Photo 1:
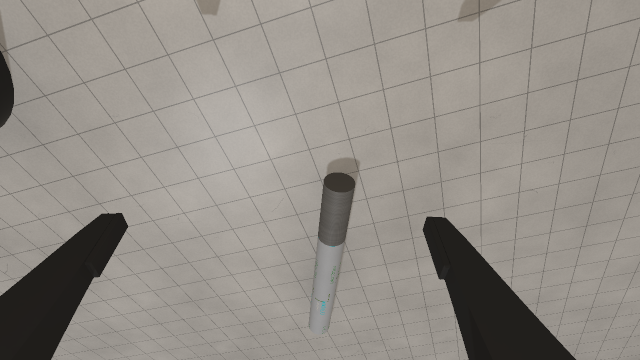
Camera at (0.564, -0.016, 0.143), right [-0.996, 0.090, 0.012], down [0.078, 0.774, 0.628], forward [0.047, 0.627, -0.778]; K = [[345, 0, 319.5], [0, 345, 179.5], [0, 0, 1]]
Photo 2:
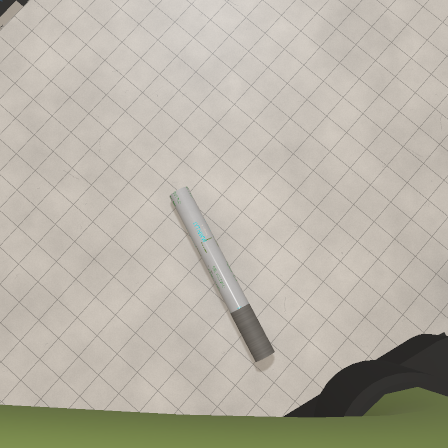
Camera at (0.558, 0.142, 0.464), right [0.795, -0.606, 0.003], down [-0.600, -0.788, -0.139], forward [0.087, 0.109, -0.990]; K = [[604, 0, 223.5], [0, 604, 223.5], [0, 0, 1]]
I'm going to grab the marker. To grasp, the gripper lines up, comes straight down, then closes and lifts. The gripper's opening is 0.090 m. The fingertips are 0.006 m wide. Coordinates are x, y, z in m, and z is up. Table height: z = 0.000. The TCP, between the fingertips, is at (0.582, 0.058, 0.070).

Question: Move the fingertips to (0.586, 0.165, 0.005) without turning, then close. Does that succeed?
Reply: Yes.

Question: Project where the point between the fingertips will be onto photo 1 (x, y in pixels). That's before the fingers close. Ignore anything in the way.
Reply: (307, 265)

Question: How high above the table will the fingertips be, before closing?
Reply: 0.005 m

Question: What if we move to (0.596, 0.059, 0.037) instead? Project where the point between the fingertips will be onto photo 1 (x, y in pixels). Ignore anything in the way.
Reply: (248, 163)

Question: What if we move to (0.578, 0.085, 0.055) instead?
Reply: (302, 241)

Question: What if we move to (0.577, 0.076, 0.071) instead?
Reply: (302, 260)

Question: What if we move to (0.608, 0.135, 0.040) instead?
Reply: (258, 287)

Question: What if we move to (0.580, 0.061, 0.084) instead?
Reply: (282, 265)

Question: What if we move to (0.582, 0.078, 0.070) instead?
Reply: (286, 261)

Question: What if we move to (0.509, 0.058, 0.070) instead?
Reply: (525, 202)
